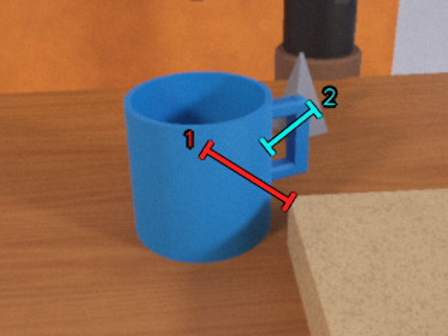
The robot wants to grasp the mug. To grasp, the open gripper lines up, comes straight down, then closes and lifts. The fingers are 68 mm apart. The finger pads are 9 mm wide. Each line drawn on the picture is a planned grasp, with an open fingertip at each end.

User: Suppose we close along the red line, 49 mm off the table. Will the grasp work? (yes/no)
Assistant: yes
